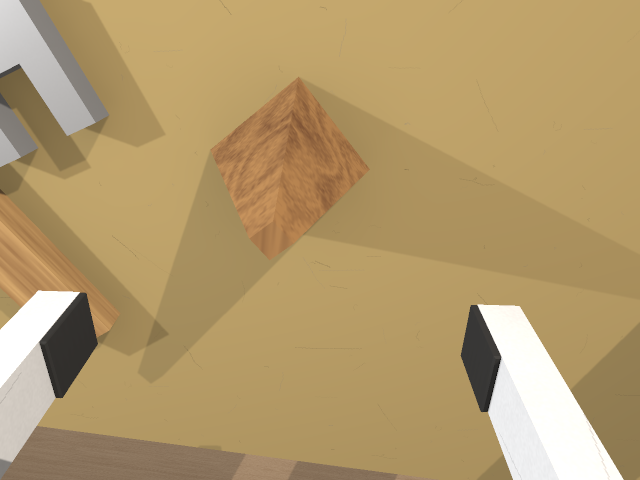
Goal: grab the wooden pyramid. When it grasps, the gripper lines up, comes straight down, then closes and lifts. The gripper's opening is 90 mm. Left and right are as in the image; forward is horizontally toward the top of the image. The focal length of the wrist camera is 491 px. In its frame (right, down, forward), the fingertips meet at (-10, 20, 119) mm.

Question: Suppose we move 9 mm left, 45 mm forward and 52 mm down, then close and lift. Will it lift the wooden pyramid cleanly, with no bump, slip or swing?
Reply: No

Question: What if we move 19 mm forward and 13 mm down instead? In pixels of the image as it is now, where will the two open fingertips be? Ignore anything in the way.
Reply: (99, 224) and (462, 235)
